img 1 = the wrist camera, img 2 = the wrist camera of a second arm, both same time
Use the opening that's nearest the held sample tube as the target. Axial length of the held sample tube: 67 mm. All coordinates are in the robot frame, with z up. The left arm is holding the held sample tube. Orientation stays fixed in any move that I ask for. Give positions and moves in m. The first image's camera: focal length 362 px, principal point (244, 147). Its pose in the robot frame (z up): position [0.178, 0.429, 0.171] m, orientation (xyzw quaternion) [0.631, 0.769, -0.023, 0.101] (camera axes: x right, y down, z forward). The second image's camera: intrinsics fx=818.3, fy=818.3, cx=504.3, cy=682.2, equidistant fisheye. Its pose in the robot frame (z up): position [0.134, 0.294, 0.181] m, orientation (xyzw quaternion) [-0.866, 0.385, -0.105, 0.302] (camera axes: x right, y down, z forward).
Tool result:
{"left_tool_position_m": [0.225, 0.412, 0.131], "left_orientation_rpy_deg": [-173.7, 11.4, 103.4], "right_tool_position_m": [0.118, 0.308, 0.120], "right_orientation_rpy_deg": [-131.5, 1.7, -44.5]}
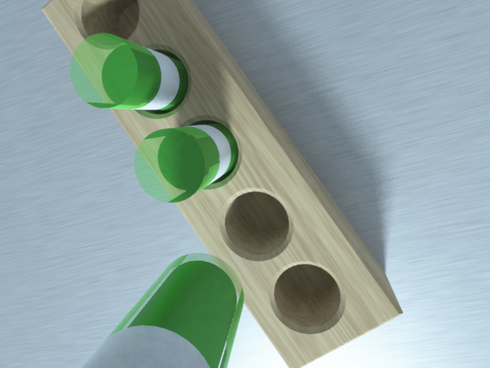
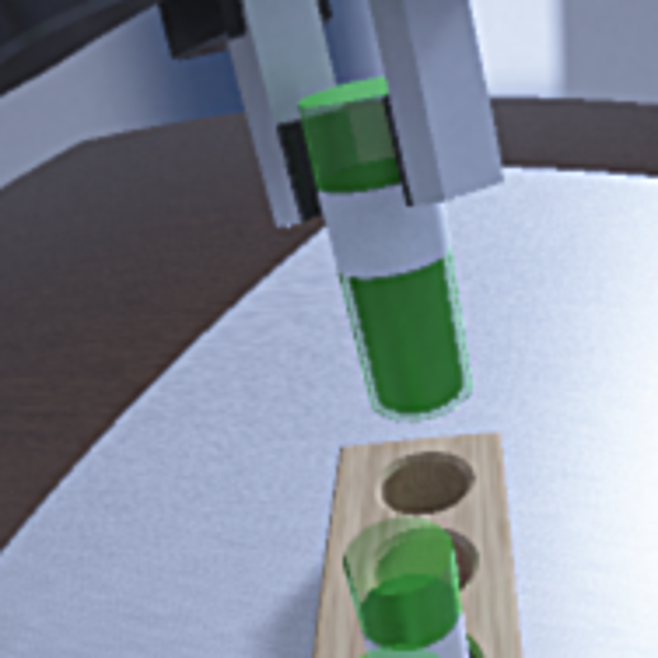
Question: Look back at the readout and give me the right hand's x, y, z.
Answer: [0.118, 0.308, 0.120]
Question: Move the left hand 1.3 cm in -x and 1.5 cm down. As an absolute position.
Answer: [0.212, 0.412, 0.116]
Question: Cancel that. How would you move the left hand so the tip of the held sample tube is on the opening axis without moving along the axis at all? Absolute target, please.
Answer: [0.222, 0.417, 0.131]
